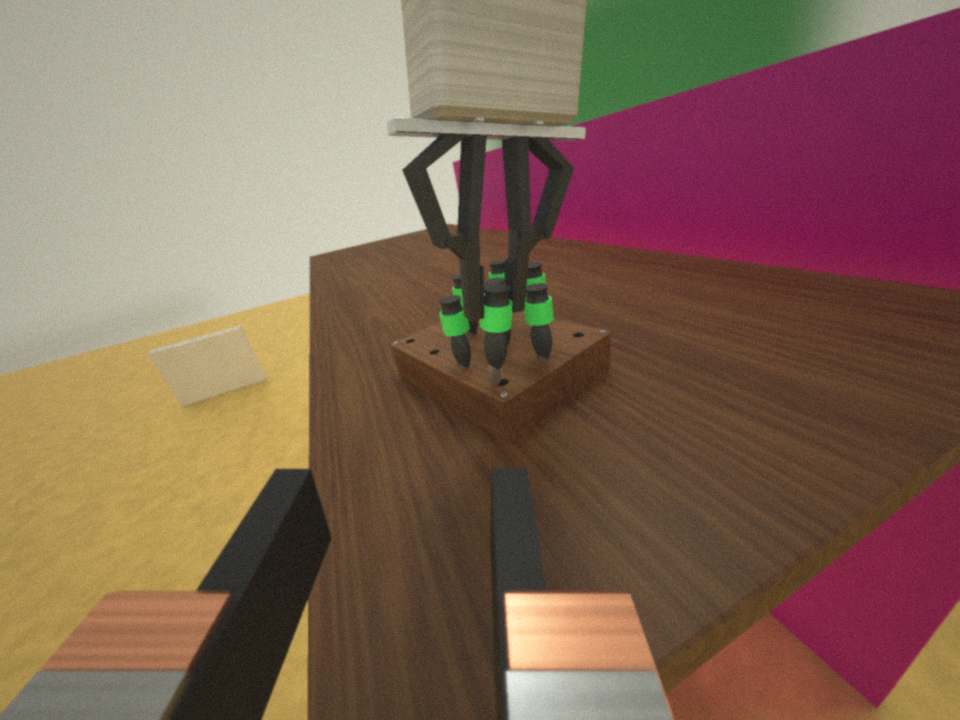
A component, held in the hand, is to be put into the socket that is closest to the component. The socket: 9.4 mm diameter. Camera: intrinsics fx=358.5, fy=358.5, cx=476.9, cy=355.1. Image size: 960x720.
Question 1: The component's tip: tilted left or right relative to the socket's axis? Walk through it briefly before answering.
Tip at (494, 384)
50 mm back along its center line: (495, 321)
If it were straight, that would be at (483, 321)
The difference has a component of 12.4 px right
At about 1.52 px/mm, that's 12.4 / 1.52 = 8.2 mm
Its upper end leans asin(8.2 / 50) = 9° that way, so its tip points left
Final answer: left
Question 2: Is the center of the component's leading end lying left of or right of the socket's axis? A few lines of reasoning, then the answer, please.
Tip at (494, 384), socket at (501, 382)
Gap along the axis ≈ 0.7 mm
Pushed straight in, it lands at (494, 385)
Its miss has a component of 7.6 px left
Scale that way ≈ 1.37 px/mm
Offset = 7.6 / 1.37 = 5.5 mm
Final answer: left
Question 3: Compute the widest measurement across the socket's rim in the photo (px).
13
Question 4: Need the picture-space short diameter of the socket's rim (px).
7
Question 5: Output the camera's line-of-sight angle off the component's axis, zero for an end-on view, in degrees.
56
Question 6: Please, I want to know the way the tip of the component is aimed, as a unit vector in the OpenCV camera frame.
[0.01, 0.87, 0.49]
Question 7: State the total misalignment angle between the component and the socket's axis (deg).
10
